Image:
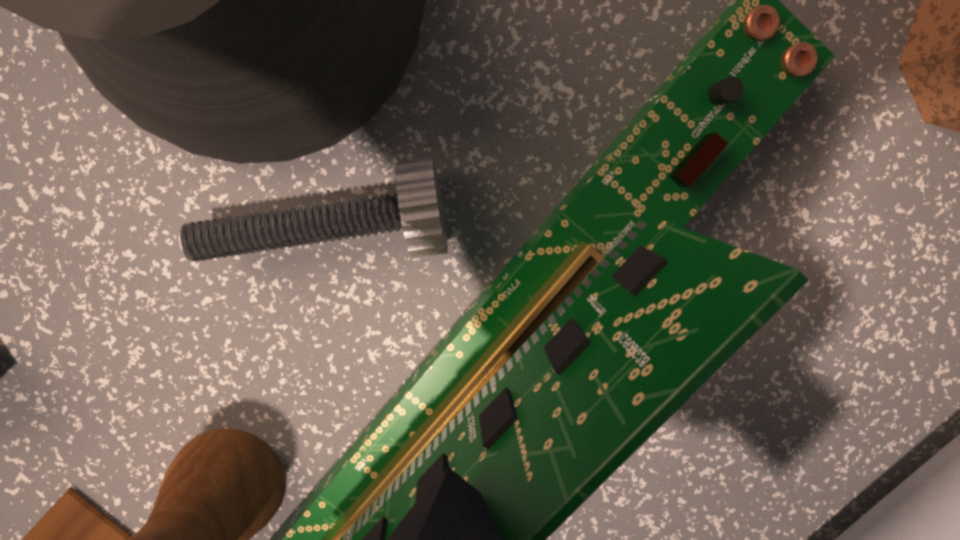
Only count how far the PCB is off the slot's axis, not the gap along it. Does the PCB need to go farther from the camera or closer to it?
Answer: Farther from the camera, by 9.4 mm.
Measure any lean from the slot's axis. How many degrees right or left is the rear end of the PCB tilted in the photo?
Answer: 2° right.
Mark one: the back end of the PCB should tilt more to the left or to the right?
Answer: left
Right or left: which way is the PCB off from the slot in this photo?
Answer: It's off to the right.
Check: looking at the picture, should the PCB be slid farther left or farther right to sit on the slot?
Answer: Farther left
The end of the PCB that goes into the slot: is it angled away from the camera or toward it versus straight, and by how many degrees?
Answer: Toward the camera, 5°
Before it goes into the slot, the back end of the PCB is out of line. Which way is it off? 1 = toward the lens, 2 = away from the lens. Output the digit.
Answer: 2
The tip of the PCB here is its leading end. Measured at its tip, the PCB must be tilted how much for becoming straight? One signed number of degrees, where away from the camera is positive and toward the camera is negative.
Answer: +5°
